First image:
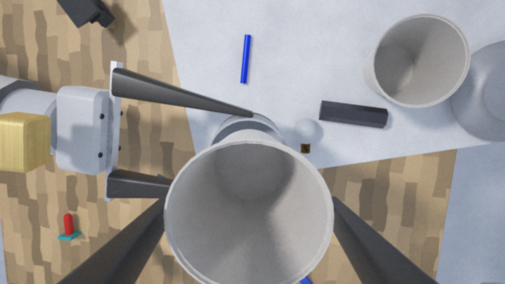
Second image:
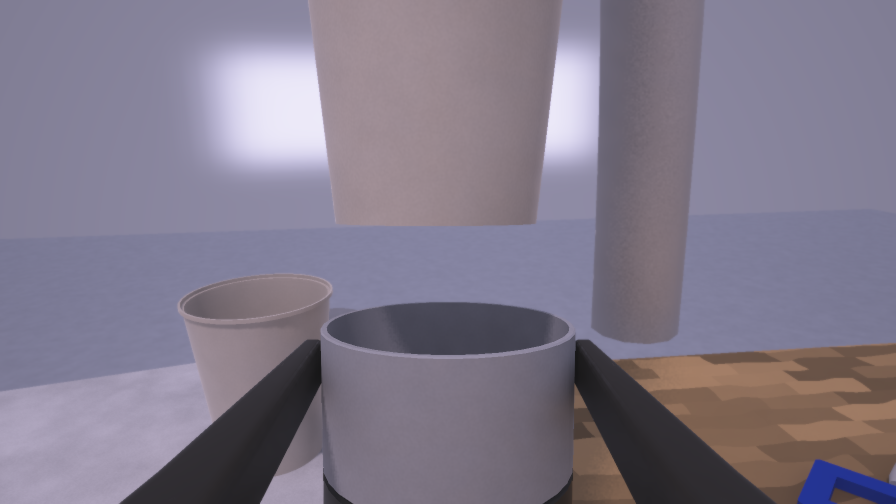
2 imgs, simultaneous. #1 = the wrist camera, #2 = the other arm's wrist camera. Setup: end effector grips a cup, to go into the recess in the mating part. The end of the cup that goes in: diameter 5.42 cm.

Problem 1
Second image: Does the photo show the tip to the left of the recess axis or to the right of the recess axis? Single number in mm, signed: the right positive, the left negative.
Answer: -3.2

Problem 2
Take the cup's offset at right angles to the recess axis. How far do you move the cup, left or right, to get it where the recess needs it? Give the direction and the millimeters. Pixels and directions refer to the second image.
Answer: 3.2 mm right
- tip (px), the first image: (249, 165)
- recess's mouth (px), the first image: (247, 159)
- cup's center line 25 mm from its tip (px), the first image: (249, 176)
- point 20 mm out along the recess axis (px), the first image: (247, 166)
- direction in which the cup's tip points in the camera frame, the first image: [-0.01, -0.20, 0.98]
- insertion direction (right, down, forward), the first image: [-0.01, -0.20, 0.98]
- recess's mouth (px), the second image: (448, 322)
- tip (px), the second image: (436, 223)
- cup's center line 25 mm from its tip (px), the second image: (436, 130)
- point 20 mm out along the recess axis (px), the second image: (448, 251)
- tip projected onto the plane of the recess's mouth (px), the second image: (436, 322)
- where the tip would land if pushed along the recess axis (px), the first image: (249, 156)
